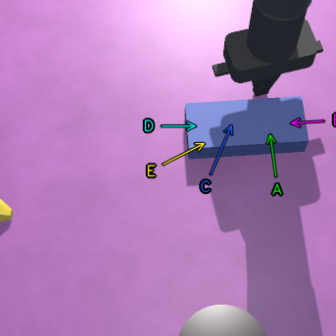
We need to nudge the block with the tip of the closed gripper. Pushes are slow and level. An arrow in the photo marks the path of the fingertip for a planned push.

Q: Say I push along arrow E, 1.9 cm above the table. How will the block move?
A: It slides along with almost no turn.
